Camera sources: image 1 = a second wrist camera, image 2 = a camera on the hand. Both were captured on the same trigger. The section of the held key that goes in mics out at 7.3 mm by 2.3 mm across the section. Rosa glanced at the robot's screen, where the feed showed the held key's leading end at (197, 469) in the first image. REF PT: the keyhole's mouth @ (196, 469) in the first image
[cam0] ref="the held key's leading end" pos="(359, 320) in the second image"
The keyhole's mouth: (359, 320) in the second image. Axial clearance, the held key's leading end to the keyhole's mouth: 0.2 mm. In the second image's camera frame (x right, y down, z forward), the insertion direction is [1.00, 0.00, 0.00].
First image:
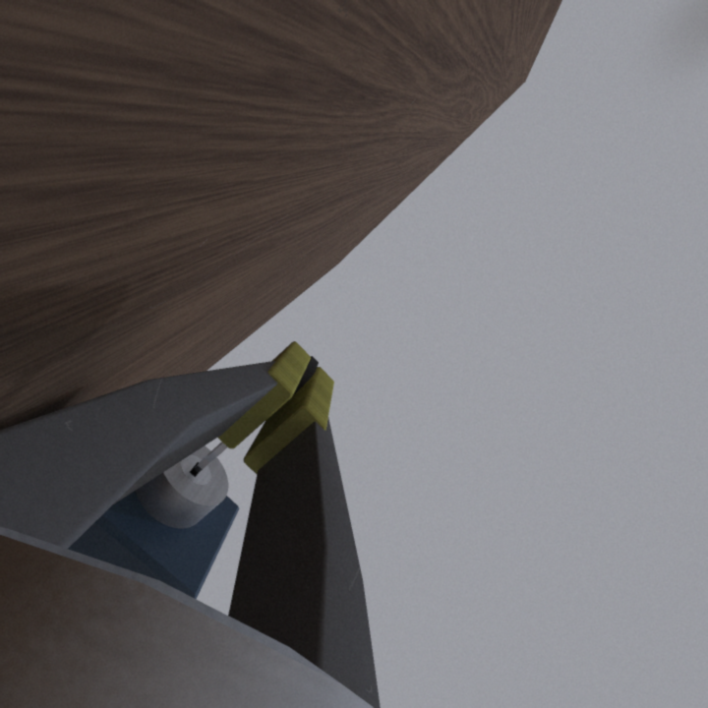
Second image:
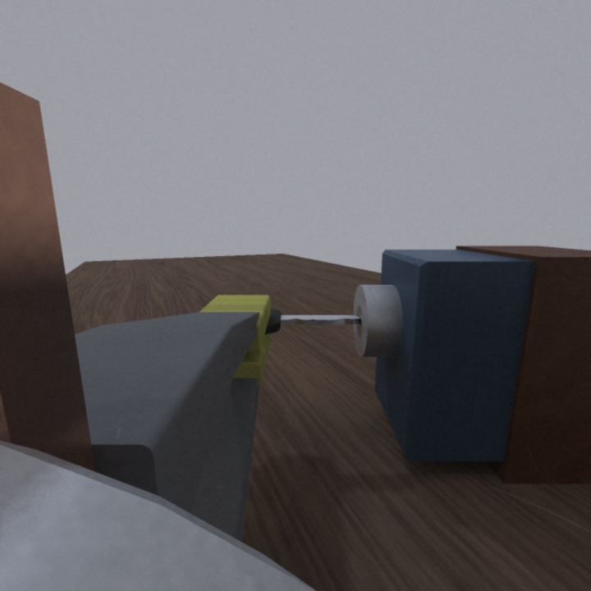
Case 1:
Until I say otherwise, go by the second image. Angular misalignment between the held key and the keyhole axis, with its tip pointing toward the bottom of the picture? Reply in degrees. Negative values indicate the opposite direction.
0
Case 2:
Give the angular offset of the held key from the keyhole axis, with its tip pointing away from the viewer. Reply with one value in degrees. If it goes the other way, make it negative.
0
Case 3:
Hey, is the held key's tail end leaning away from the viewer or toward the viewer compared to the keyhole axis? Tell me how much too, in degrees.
0°
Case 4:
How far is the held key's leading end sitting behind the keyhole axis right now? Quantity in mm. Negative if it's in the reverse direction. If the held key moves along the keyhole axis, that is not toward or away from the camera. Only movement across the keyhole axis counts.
0.0
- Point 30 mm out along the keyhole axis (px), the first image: (253, 418)
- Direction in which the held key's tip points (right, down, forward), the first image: [-0.74, 0.66, 0.14]
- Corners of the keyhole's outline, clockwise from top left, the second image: (358, 314), (361, 319), (361, 326), (357, 321)
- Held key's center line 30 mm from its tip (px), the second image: (288, 320)
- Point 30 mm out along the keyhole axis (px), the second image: (288, 320)
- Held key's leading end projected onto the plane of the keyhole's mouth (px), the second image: (359, 320)
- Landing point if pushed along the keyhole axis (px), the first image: (196, 469)
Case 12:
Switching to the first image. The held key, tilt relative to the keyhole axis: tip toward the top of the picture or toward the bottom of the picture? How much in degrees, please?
0°
